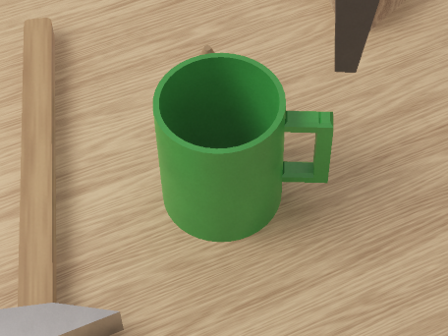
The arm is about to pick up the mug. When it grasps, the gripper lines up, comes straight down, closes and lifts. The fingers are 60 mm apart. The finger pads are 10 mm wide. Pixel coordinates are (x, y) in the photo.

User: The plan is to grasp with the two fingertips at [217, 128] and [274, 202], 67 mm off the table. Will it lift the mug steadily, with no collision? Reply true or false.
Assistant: true
